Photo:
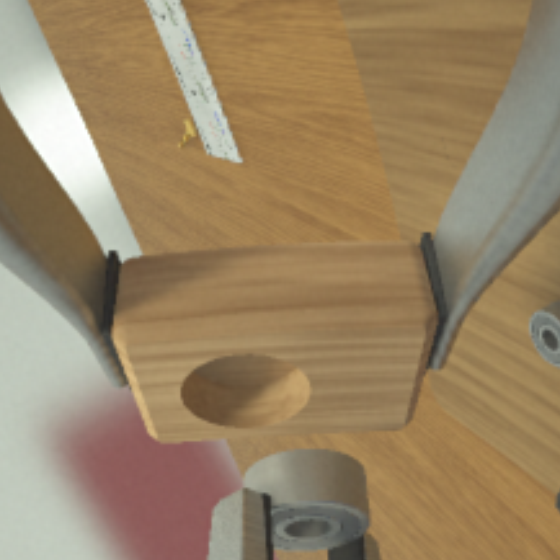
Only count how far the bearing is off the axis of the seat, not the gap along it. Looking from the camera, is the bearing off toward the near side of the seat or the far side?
Far side
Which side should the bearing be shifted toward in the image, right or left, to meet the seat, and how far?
Left, 8.7 mm
